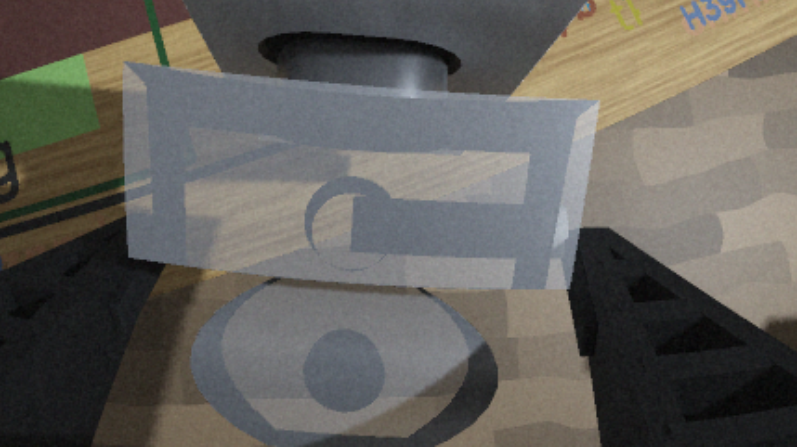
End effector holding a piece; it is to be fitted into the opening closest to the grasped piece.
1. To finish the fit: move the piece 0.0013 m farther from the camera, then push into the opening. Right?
Yes. It's already straight, so go ahead.
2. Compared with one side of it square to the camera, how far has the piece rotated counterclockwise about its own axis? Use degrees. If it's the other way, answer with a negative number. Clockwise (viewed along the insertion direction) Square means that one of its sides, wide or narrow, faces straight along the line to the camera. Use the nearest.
0.1
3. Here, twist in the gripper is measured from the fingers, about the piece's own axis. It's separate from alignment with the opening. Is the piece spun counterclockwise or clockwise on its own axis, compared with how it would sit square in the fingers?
clockwise
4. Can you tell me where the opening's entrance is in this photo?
x=359, y=59
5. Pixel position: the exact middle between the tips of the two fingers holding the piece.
x=361, y=243
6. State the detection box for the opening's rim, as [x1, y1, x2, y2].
[264, 34, 454, 79]
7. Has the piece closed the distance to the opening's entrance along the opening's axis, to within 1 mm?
yes
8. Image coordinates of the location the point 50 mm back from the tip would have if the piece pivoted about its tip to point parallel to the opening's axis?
x=343, y=410
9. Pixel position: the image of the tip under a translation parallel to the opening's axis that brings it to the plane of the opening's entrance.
x=363, y=57
